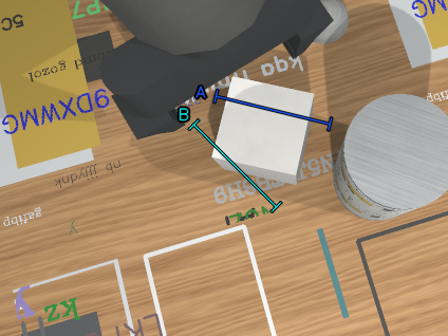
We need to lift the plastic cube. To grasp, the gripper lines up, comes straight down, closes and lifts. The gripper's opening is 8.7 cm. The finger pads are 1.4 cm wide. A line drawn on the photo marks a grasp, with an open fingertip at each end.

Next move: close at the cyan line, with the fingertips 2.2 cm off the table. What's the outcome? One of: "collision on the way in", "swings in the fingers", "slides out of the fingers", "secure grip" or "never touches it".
slides out of the fingers
